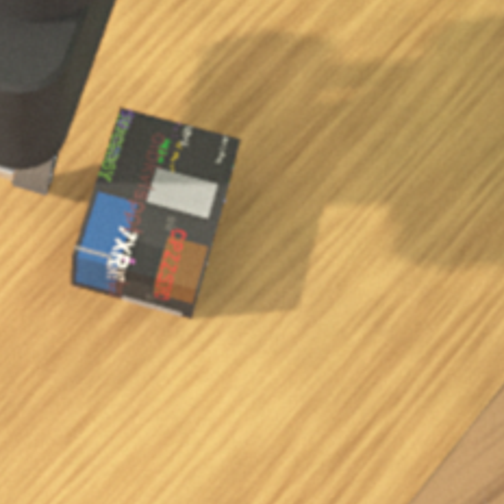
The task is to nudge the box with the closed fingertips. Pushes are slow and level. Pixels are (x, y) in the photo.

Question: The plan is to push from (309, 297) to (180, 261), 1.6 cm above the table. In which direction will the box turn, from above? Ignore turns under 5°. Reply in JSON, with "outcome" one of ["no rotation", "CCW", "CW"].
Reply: {"outcome": "CW"}
